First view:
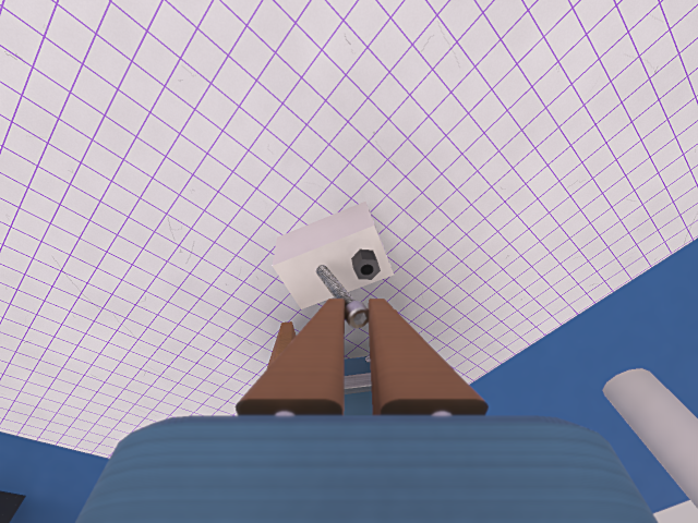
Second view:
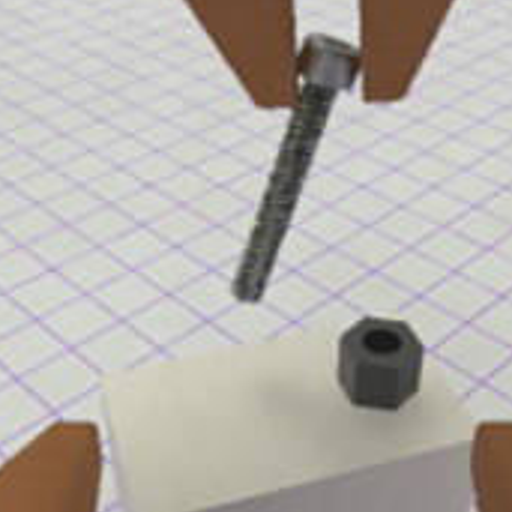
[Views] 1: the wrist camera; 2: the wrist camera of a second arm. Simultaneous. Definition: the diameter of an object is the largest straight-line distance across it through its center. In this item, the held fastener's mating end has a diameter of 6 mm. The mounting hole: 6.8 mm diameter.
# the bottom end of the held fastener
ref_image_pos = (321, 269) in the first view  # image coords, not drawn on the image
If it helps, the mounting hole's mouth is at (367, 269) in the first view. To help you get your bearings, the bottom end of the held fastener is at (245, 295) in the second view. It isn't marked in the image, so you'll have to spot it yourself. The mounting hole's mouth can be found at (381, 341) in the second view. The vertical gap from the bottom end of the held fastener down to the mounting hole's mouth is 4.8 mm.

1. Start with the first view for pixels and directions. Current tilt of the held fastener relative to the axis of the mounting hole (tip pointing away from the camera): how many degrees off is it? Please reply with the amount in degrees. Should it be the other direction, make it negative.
+7
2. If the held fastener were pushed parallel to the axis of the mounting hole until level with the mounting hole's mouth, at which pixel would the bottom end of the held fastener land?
(321, 264)
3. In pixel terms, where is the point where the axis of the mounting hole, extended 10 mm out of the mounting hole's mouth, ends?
(370, 281)
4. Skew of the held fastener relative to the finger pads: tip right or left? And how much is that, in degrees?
23° left
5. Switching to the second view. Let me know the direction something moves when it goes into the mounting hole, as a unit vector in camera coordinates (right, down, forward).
[0.00, 0.78, 0.63]
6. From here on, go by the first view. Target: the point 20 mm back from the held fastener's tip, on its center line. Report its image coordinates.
(336, 288)
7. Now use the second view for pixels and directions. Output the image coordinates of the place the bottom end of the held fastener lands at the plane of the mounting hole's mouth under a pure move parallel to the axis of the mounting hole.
(245, 317)
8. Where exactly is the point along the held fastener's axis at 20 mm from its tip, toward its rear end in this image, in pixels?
(282, 190)
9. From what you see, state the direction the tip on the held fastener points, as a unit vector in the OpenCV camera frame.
[-0.31, 0.81, 0.49]
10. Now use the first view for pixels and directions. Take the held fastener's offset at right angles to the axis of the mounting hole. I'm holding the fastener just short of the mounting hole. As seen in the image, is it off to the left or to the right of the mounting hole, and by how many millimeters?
To the left, 22.3 mm
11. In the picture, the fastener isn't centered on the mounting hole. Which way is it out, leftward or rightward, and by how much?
Leftward, 22.3 mm
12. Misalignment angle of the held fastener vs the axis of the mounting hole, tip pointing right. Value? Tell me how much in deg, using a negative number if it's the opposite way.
-18
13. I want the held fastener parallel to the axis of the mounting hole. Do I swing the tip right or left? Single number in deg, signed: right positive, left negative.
+18
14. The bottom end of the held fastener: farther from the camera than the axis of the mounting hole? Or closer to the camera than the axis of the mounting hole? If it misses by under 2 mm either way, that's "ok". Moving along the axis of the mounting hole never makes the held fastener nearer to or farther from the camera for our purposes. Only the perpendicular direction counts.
Closer
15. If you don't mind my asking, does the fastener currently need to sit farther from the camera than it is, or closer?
farther
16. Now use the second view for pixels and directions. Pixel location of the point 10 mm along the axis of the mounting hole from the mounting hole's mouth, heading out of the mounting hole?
(386, 293)
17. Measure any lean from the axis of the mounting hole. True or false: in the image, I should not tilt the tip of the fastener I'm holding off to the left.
True
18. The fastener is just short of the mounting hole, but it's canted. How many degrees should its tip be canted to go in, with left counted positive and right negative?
-17°
